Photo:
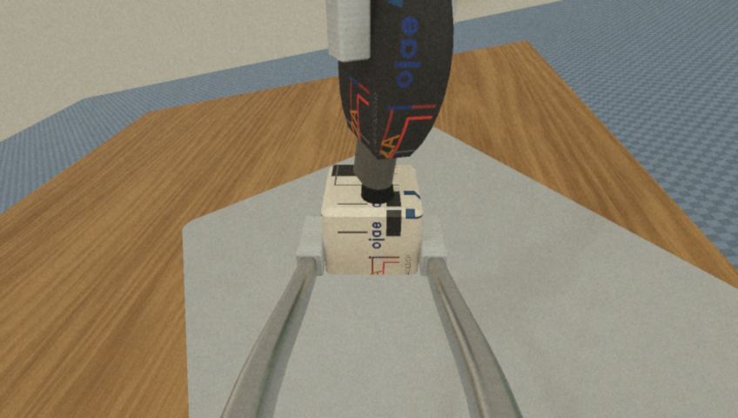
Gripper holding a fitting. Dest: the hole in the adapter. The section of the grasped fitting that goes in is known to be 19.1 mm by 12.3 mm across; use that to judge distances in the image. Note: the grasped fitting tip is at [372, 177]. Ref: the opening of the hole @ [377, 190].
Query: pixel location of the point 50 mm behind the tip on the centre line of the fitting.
[392, 40]
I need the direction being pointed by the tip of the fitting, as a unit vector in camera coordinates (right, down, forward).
[-0.12, 0.82, 0.56]
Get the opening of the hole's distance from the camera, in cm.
15.7 cm
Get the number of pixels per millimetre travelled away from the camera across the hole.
1.3
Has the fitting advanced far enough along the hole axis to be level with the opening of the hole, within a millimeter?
no
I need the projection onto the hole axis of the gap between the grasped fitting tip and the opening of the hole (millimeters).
5.8 mm
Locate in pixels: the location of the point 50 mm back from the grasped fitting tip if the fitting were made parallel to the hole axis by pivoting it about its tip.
[372, 39]
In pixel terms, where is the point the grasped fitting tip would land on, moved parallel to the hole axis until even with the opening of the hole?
[372, 190]
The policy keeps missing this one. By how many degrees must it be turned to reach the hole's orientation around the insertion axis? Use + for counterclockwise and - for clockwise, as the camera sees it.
-25°
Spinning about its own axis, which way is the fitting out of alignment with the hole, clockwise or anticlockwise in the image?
It's out anticlockwise.
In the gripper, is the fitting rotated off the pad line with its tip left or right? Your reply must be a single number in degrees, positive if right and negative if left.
-6
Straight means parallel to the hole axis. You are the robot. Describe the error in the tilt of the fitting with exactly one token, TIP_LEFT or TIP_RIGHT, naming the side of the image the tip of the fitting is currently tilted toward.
TIP_LEFT
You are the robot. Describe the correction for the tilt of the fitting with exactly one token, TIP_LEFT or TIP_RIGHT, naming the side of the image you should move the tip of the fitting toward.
TIP_RIGHT
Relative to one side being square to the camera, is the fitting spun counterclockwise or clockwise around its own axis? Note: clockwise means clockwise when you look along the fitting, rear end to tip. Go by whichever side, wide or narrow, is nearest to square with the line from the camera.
counterclockwise
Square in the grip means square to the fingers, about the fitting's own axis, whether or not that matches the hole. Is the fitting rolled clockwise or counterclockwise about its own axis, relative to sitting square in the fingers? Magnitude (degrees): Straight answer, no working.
0°
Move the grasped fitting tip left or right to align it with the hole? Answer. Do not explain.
right
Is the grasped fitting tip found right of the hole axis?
no
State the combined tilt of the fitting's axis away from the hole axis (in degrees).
7°
